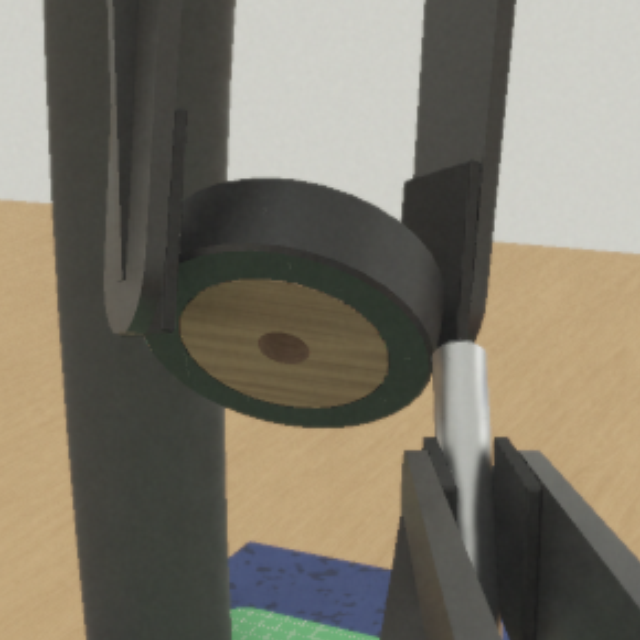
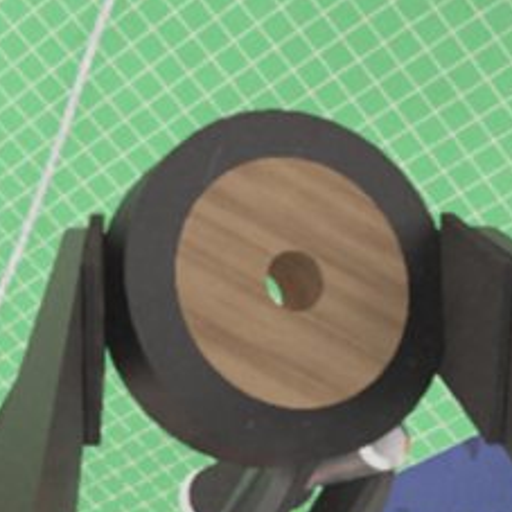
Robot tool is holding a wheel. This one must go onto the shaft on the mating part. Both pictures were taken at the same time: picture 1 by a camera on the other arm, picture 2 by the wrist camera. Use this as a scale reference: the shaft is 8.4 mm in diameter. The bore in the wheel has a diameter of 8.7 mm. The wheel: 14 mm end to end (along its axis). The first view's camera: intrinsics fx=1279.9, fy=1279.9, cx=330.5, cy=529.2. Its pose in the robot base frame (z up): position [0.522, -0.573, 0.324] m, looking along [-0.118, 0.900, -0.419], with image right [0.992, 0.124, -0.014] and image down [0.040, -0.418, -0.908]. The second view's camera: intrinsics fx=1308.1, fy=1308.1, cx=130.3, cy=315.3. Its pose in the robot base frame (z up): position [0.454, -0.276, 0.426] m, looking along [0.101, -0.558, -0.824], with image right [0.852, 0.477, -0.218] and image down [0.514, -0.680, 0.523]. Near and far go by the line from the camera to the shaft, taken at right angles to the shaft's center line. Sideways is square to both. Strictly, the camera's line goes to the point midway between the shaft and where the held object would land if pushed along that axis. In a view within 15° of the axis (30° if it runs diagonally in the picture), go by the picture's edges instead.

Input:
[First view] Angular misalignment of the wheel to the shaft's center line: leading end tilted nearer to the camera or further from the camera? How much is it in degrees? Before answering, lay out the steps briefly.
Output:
Leading end at (283,348)
10 mm back along its center line: (295,299)
If it were straight, that would be at (284,296)
The difference has a component of 2.5 px further from the camera
At about 3.39 px/mm, that's 2.5 / 3.39 = 0.7 mm
Its tail end leans asin(0.7 / 10) = 4° that way, so its leading end points nearer to the camera
Final answer: Nearer, 4°

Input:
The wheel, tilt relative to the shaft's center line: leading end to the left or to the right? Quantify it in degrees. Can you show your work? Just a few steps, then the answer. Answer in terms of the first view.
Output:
Leading end at (283,348)
10 mm back along its center line: (295,299)
If it were straight, that would be at (284,296)
The difference has a component of 10.5 px to the right
At about 5.98 px/mm, that's 10.5 / 5.98 = 1.8 mm
Its tail end leans asin(1.8 / 10) = 10° that way, so its leading end points to the left
Final answer: Left, 10°

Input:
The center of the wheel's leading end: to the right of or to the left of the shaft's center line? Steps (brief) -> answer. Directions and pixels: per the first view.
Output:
Leading end at (283,348), shaft at (458,348)
Gap along the axis ≈ 5.9 mm
Pushed straight on, it lands at (283,379)
Its miss has a component of 175.9 px to the left
Scale that way ≈ 6.31 px/mm
Offset = 175.9 / 6.31 = 27.9 mm
Final answer: Left

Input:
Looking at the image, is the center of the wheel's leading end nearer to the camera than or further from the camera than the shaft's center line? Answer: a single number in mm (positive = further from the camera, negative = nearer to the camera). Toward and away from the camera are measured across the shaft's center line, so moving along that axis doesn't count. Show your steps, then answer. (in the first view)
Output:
The first view: leading end at (283,348), shaft at (458,348)
The second view: leading end at (254,299), shaft at (387,440)
Let g be the gap along the axis, d the offset away from the first view's camera, and s the offset to the right in the first view
s ≈ -27.9 mm
In the first view it looks 1.8 mm out along the axis: 0.85 g - 0.52 d - 0.04 s = 1.8
In the second view it looks -11.5 mm out along the axis: 0.34 g + 0.65 d + 0.68 s = -11.5
Solving: g = 5.9 mm, d = 8.4 mm
Final answer: 8.4

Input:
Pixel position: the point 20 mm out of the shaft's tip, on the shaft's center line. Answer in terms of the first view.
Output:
(453,242)

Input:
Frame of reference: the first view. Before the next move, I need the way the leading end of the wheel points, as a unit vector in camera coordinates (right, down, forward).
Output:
[-0.18, 0.87, -0.45]

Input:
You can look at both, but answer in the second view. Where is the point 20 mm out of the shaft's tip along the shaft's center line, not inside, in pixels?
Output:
(435,424)

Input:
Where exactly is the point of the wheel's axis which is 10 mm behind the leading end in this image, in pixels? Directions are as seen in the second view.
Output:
(283,286)

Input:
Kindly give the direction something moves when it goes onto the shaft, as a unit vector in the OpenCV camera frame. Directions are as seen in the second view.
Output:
[-0.14, 0.20, 0.97]

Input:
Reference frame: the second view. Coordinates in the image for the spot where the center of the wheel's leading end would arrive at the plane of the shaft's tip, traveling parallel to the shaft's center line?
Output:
(245,308)

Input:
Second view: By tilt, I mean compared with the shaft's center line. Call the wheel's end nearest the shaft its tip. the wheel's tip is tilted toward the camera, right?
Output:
yes

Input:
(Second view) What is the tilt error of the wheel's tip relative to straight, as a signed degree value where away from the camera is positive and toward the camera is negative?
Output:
-9°
